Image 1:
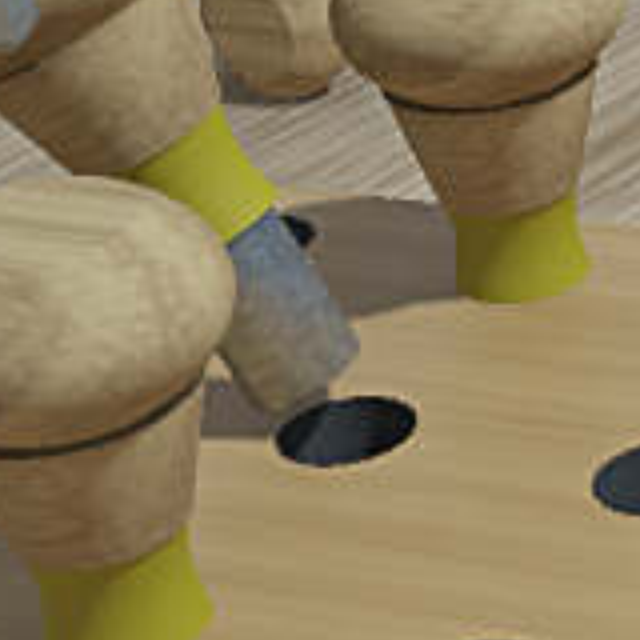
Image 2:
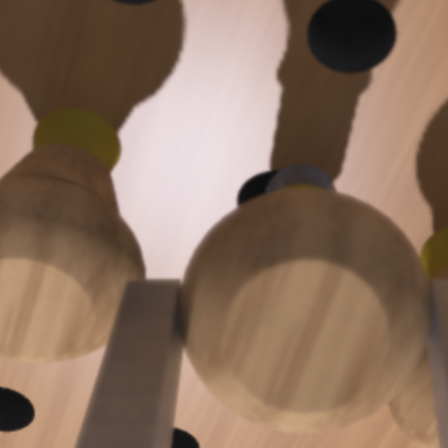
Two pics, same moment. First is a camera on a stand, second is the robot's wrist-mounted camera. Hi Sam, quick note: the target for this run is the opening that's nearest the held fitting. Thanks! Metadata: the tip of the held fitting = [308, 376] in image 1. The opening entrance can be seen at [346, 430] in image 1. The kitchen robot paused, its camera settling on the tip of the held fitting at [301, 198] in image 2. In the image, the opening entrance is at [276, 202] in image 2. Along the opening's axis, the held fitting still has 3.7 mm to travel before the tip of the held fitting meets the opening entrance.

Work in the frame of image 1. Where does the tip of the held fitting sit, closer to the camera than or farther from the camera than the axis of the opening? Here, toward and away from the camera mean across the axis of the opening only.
farther
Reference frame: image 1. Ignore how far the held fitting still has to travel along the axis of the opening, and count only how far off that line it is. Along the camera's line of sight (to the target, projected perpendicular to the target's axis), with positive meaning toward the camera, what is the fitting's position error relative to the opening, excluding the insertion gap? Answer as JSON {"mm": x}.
{"mm": -4.9}
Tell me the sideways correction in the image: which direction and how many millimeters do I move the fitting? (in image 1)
Right, 2.3 mm
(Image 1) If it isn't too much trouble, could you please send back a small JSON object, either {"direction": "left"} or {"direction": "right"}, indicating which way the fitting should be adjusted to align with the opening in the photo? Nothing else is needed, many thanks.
{"direction": "right"}
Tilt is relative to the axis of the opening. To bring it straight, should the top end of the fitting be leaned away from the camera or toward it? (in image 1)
Lean it 8 degrees toward the camera.
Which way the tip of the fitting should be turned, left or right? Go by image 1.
It should be turned to the left.
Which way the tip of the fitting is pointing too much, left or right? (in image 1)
It points too much to the right.
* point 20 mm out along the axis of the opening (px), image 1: [305, 230]
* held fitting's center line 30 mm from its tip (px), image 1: [124, 98]
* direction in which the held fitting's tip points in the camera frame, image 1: [0.45, 0.80, 0.39]
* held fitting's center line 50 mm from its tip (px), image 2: [305, 330]
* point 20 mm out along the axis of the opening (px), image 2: [273, 289]
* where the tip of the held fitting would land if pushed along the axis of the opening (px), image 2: [301, 184]
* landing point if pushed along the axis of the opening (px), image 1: [316, 411]
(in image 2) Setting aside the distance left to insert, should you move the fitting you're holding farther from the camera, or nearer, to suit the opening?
Farther
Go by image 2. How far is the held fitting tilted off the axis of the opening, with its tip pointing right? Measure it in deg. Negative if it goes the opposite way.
0
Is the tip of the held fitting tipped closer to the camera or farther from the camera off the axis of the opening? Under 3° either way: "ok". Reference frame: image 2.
farther
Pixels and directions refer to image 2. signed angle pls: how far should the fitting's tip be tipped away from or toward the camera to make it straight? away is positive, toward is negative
-22°
